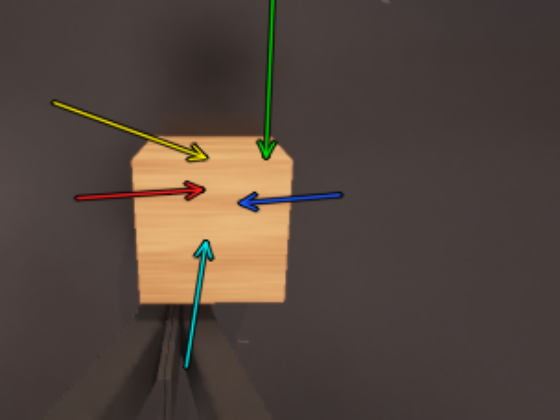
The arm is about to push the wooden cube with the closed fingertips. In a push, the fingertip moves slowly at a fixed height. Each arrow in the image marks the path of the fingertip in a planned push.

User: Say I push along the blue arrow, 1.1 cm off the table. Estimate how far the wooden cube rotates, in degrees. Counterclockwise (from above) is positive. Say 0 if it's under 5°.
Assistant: 0
